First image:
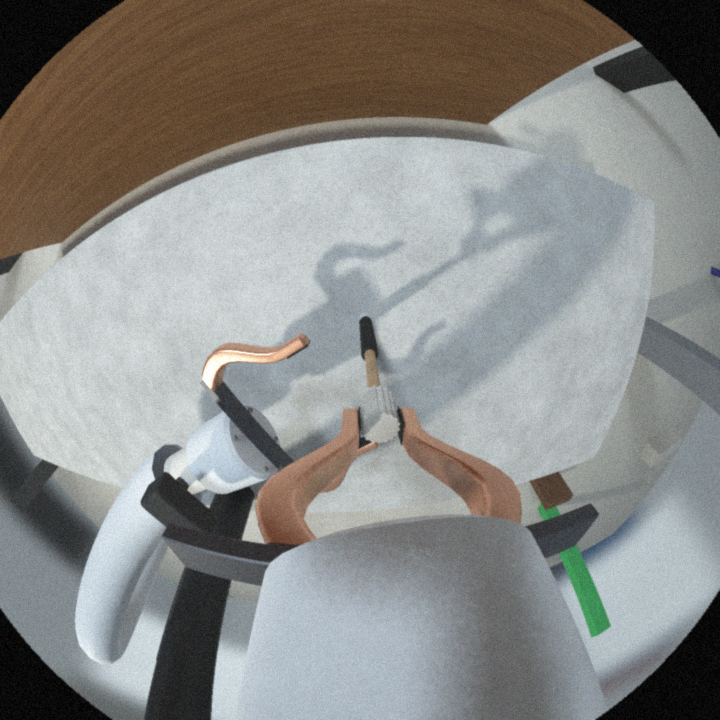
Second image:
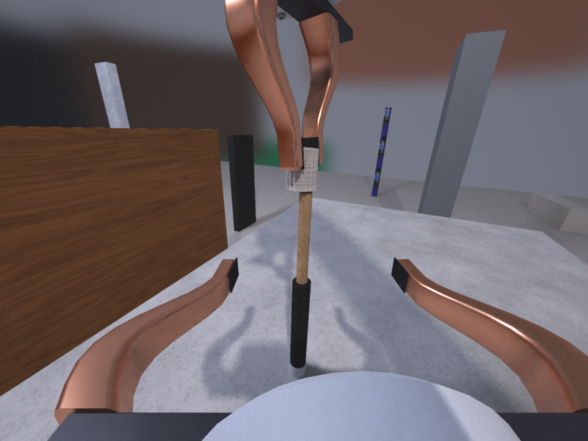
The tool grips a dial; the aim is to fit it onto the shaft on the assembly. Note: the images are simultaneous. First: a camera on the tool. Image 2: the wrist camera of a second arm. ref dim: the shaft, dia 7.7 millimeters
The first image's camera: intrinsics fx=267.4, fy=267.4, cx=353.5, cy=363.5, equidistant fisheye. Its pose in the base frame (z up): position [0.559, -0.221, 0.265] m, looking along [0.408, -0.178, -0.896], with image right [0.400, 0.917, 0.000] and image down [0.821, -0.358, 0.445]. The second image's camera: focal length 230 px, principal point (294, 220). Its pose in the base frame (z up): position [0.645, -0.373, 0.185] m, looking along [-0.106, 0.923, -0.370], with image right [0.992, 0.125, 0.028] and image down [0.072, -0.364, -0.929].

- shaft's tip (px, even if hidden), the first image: (376, 403)
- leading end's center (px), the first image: (376, 400)
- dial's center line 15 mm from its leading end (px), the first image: (378, 418)
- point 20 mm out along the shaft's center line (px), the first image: (379, 428)
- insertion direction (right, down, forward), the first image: [0.00, -0.44, 0.90]
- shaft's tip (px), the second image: (306, 192)
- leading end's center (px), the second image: (301, 188)
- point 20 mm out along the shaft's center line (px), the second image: (307, 156)
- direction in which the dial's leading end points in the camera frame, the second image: [-0.03, 0.93, 0.37]
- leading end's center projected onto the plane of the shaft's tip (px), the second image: (301, 191)
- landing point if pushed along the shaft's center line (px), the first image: (376, 398)
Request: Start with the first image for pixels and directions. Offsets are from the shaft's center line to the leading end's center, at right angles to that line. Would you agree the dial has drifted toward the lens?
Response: Yes
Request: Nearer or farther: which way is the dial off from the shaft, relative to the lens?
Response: Nearer
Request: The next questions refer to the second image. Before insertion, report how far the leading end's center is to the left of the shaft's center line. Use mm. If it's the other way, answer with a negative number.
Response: +3
